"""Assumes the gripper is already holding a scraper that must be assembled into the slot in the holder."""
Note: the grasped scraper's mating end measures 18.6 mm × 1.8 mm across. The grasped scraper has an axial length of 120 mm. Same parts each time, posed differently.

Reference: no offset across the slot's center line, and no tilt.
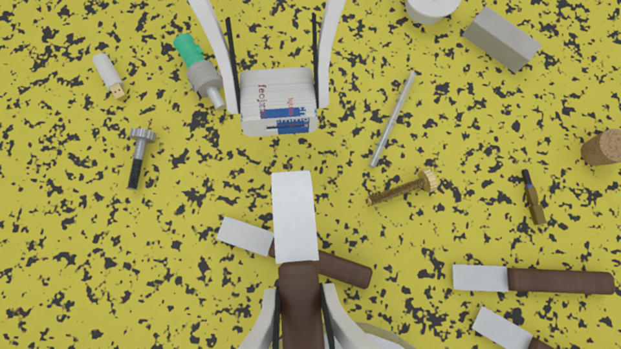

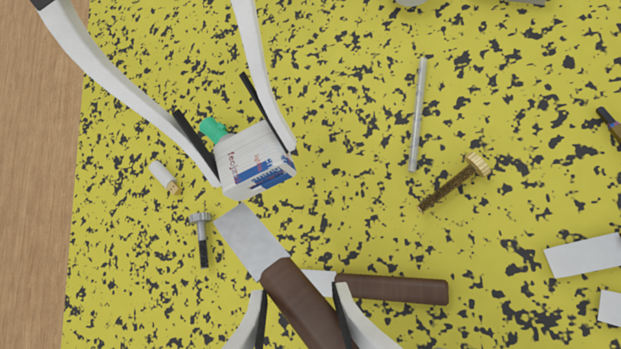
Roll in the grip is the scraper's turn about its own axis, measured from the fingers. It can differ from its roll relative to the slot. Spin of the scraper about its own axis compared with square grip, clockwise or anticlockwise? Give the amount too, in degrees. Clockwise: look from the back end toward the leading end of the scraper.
Anticlockwise, 8°
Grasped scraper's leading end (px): (228, 212)

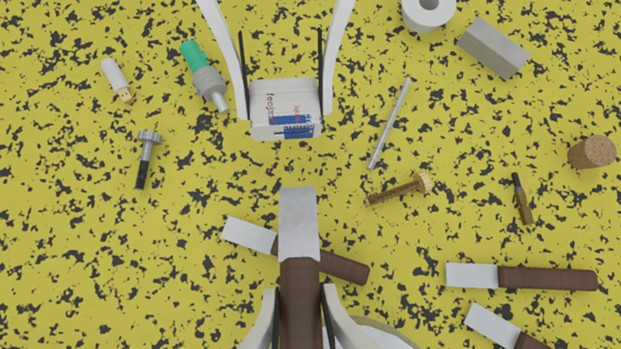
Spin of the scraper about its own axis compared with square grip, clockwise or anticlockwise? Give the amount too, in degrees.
0°
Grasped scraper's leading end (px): (297, 187)

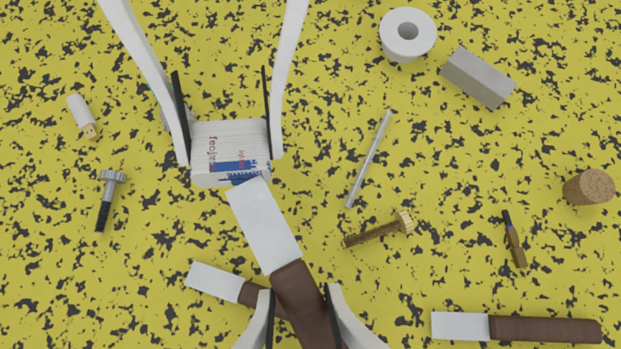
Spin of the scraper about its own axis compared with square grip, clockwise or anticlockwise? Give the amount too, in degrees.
Clockwise, 1°
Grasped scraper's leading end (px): (242, 183)

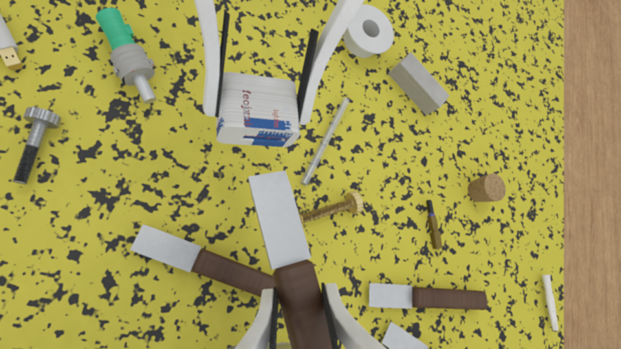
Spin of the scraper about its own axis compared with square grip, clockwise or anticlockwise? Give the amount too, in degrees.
Clockwise, 22°
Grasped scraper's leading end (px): (267, 173)

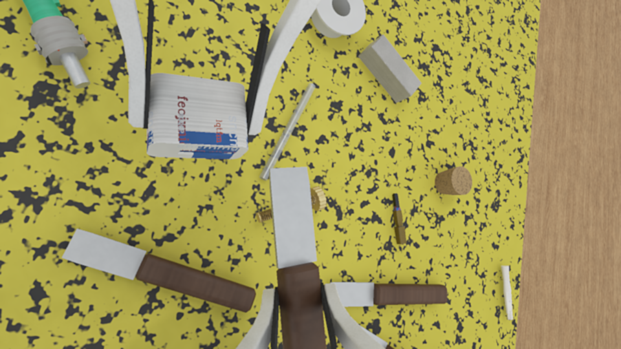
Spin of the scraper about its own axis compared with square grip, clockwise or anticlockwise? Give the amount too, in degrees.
Clockwise, 28°
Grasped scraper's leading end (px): (288, 167)

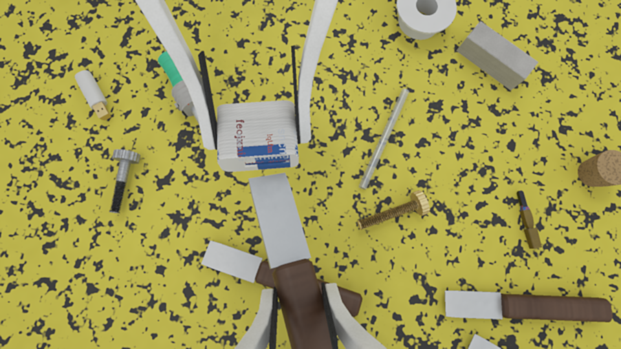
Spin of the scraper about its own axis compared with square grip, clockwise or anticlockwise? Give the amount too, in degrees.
Clockwise, 19°
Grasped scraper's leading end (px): (267, 175)

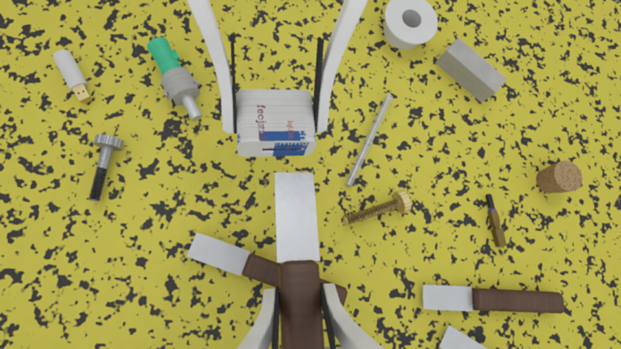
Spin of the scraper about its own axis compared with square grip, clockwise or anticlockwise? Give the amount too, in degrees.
Clockwise, 9°
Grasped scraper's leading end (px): (293, 173)
